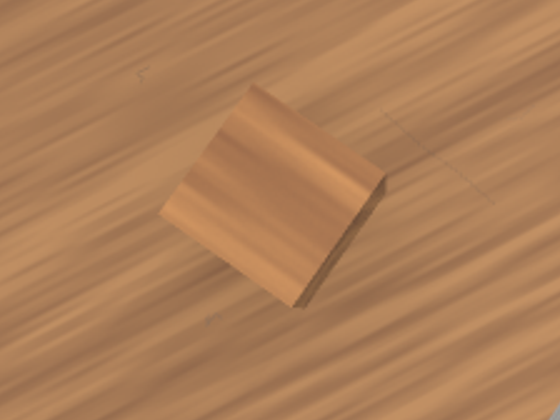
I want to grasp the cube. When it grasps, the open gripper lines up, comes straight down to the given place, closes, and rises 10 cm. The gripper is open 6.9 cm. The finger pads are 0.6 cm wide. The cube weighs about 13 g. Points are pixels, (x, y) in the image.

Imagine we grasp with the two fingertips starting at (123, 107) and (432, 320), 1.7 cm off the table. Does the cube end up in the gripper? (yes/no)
yes
